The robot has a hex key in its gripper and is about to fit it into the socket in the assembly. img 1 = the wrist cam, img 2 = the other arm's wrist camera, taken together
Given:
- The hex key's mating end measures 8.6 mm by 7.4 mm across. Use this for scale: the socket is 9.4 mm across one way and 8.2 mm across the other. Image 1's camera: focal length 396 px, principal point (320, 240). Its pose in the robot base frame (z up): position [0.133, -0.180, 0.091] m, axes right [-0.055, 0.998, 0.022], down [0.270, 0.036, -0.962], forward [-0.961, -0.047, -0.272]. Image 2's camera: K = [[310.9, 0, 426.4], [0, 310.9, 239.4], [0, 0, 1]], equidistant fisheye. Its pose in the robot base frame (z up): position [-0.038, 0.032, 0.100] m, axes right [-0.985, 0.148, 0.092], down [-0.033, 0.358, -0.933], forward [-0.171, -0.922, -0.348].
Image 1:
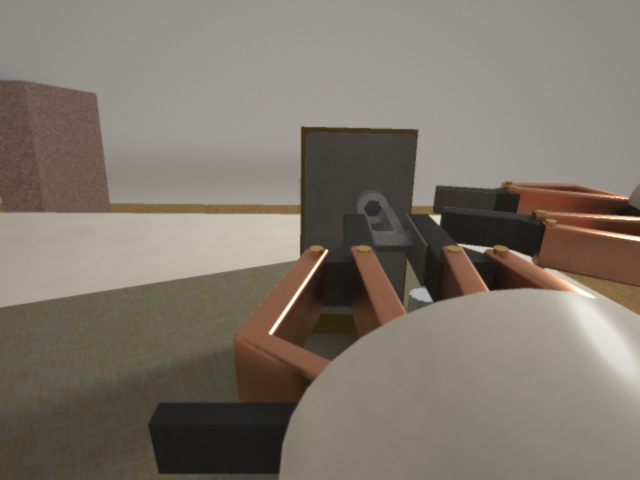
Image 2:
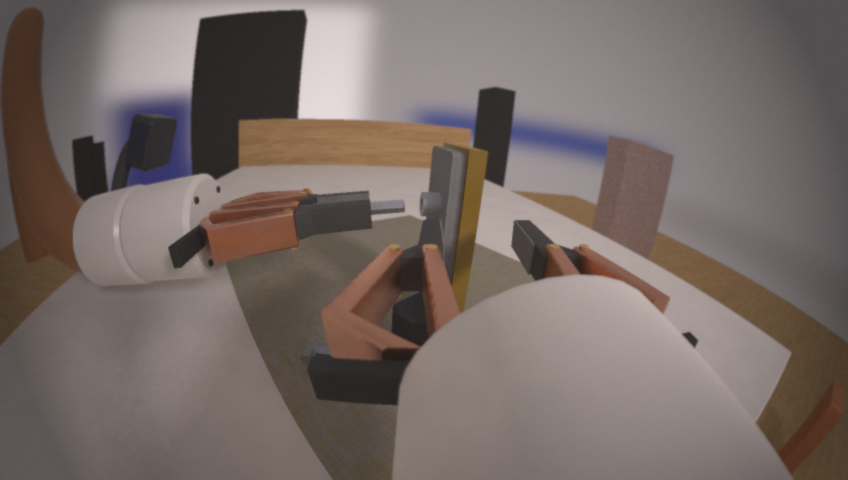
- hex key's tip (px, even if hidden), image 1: (386, 214)
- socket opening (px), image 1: (373, 208)
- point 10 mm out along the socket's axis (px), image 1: (375, 212)
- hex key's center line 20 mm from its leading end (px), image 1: (393, 228)
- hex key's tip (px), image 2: (404, 205)
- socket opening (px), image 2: (421, 204)
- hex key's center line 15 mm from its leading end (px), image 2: (380, 207)
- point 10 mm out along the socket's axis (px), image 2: (406, 203)
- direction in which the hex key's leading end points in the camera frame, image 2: [0.98, -0.09, 0.18]
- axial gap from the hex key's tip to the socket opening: 12 mm
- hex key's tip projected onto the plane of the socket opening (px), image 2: (422, 206)
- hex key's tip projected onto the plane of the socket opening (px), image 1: (383, 209)
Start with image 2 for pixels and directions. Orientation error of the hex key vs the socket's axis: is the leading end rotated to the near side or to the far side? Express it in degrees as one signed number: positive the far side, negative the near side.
-0.4
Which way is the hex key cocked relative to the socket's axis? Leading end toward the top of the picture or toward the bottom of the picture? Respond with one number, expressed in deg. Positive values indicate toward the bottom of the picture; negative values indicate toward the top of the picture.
-6.4
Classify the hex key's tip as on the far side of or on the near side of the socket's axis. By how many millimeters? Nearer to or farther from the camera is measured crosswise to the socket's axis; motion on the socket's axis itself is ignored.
5 mm to the near side
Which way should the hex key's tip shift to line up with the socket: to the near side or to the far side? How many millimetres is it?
5 mm to the far side
